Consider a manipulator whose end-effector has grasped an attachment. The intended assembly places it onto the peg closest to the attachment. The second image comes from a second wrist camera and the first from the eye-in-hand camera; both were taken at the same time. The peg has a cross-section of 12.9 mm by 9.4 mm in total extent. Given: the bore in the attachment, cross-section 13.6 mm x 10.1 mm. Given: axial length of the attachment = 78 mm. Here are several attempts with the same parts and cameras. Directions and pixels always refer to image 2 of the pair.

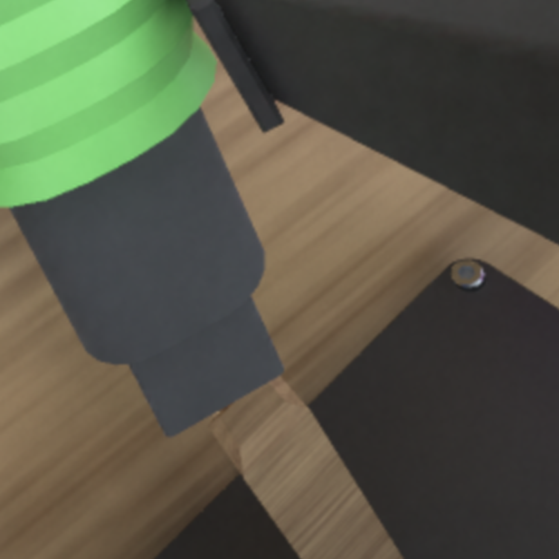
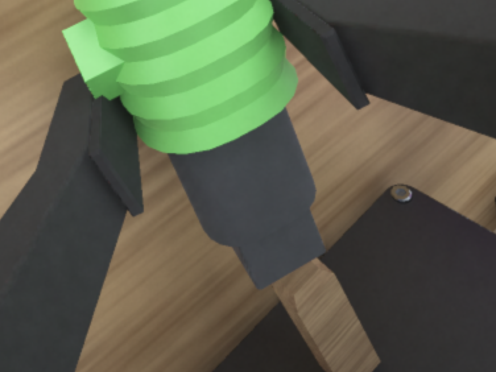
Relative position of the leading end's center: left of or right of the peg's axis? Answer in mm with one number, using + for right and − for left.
-1.6
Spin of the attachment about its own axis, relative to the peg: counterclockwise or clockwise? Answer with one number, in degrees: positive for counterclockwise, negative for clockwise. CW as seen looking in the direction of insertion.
-10
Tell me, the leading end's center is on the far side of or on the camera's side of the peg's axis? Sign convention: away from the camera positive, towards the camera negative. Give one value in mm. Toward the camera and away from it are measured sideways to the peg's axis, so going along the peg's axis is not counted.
-0.2
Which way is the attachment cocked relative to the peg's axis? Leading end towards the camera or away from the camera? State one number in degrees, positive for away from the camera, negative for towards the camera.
-5
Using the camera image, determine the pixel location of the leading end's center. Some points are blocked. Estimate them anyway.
(275, 247)
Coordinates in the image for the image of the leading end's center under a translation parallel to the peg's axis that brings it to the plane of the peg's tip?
(293, 277)

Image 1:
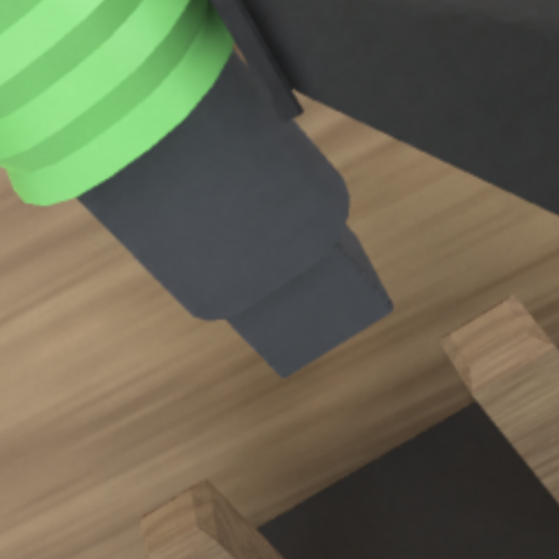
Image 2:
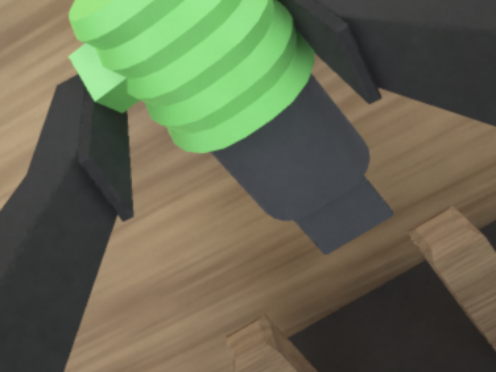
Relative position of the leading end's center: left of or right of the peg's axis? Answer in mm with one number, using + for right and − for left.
-15.6
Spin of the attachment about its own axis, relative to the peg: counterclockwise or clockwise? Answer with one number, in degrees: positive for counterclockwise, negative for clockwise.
-2
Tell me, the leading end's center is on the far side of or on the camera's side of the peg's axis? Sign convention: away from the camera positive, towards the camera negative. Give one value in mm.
-0.7
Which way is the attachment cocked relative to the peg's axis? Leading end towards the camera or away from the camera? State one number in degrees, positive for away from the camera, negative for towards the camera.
0
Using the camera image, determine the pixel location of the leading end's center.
(343, 210)
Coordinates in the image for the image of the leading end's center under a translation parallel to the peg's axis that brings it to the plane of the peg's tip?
(381, 260)

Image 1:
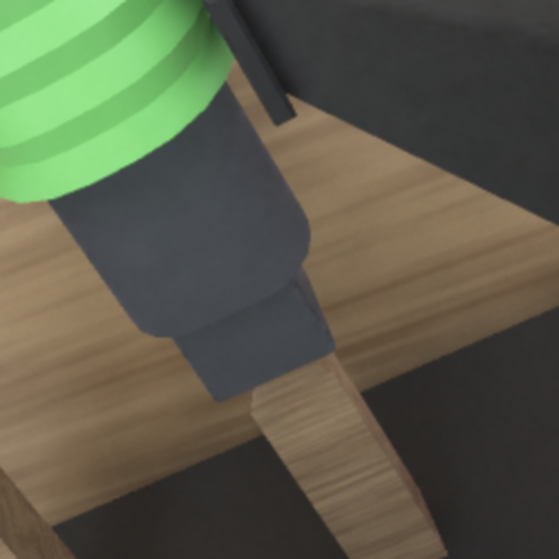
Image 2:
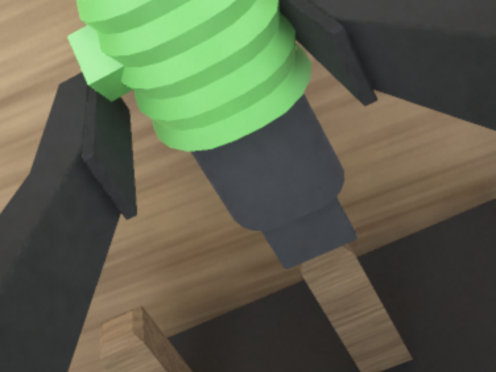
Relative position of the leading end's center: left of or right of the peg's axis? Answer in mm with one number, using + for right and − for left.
0.0
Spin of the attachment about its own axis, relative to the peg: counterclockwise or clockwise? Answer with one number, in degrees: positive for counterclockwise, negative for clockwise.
0
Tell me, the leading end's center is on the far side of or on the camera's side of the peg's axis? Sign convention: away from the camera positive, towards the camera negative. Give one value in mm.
0.0
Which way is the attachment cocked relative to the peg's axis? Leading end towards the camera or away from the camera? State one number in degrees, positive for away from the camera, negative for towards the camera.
0
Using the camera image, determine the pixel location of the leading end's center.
(307, 228)
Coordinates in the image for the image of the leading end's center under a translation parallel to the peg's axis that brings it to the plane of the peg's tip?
(315, 241)

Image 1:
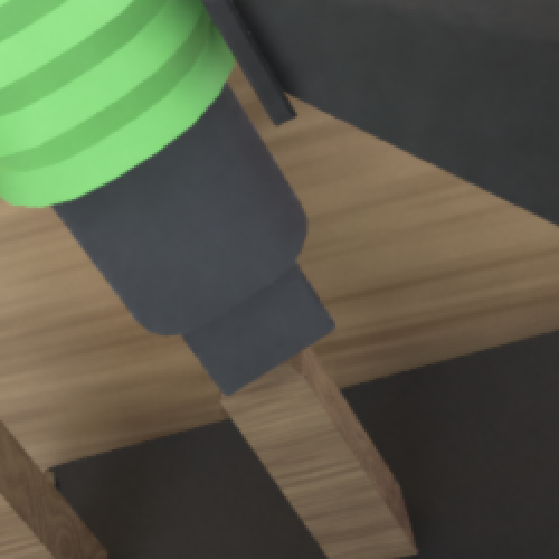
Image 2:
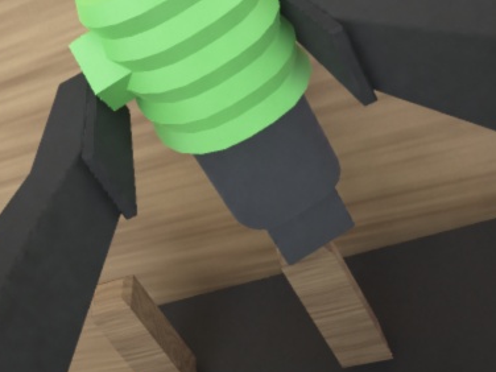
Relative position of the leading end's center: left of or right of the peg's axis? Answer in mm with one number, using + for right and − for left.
3.4
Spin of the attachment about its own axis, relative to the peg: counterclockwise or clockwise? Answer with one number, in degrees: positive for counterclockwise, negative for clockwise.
17
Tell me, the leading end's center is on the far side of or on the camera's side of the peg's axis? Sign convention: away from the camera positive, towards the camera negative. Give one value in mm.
-0.6
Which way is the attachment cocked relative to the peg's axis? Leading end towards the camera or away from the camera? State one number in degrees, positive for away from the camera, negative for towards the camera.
2
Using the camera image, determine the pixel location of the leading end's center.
(305, 222)
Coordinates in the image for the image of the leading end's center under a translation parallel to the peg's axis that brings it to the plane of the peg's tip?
(312, 234)

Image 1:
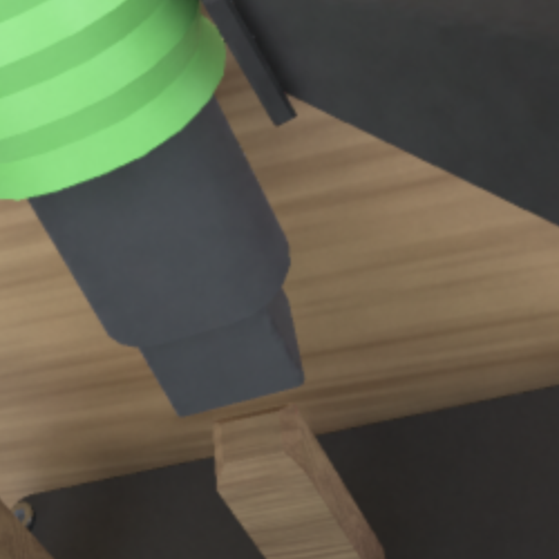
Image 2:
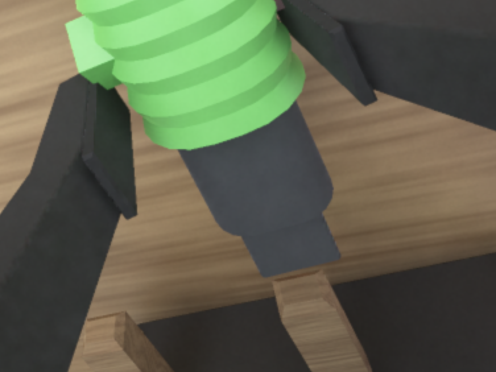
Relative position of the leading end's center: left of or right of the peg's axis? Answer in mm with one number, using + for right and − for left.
4.0
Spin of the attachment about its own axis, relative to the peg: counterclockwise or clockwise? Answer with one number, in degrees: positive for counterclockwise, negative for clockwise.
2
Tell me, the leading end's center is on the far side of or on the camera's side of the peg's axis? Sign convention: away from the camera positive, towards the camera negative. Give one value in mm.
2.2
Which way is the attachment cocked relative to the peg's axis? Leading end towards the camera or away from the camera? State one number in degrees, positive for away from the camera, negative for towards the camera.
-6
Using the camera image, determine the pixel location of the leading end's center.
(292, 241)
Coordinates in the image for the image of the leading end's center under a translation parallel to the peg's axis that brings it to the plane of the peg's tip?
(309, 274)
